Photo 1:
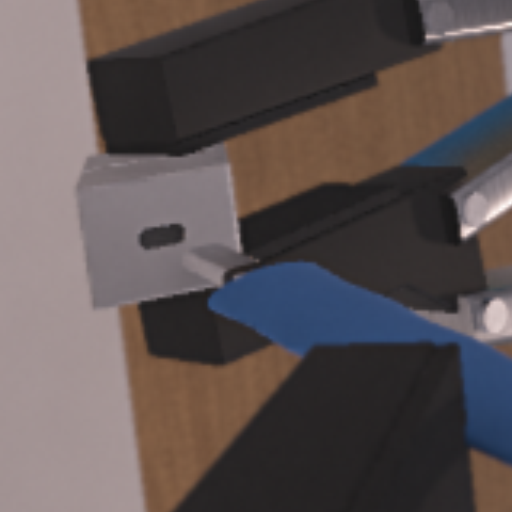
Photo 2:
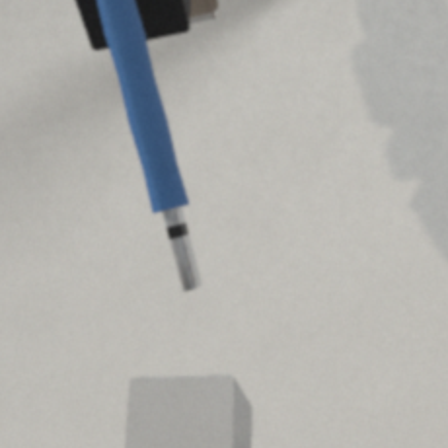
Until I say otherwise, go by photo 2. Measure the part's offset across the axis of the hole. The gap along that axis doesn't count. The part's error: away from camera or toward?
Toward the camera.
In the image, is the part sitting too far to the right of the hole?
No
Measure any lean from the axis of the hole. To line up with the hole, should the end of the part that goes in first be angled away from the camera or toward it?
toward
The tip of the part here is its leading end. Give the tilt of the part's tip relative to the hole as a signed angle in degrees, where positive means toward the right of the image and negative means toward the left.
+17°
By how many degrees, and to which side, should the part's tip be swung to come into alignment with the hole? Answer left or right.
17 degrees, left
